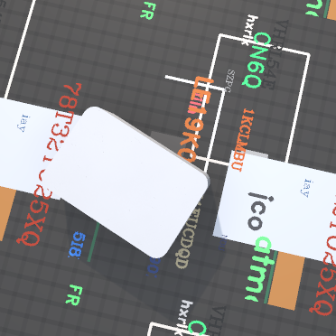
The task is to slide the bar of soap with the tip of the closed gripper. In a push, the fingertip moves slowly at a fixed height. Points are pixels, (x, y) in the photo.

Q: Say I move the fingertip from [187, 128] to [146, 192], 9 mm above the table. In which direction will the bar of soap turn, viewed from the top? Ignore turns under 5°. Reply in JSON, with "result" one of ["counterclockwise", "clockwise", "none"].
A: {"result": "clockwise"}
